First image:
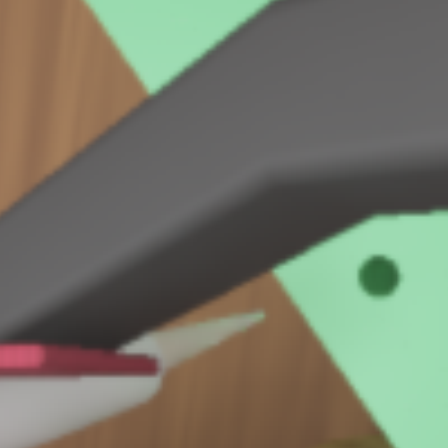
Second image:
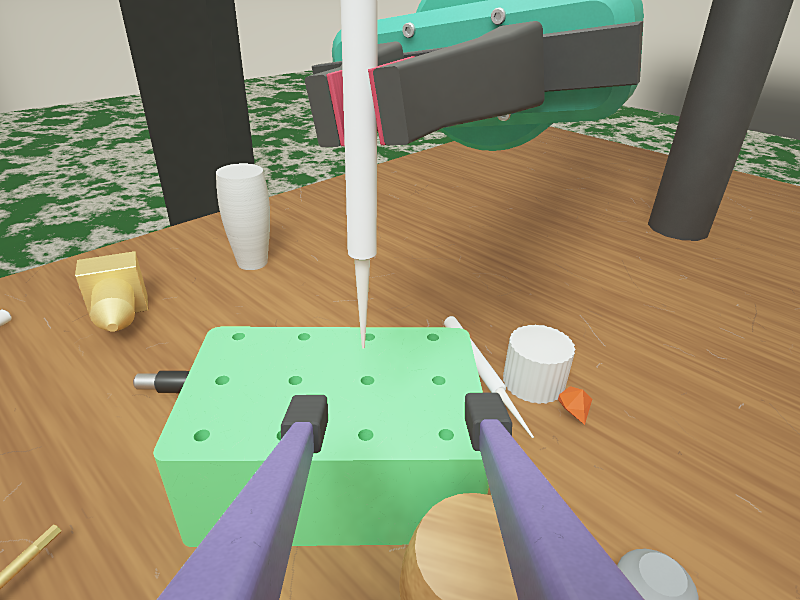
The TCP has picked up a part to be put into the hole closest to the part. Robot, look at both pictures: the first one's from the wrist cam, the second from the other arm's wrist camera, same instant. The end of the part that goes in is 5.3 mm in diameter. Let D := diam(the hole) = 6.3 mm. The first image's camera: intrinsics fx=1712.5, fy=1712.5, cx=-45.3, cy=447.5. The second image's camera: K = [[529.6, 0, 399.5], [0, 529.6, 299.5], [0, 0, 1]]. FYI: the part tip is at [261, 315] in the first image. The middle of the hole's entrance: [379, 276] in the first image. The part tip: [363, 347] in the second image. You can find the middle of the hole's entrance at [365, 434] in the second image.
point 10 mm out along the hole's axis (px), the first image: [356, 284]
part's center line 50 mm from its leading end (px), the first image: [72, 382]
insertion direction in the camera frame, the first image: [0.52, -0.20, 0.83]
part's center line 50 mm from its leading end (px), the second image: [361, 218]
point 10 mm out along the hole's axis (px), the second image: [365, 417]
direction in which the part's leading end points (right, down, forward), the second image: [-0.03, 0.84, 0.55]
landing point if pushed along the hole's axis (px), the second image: [364, 434]
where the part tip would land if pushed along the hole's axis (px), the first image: [377, 273]
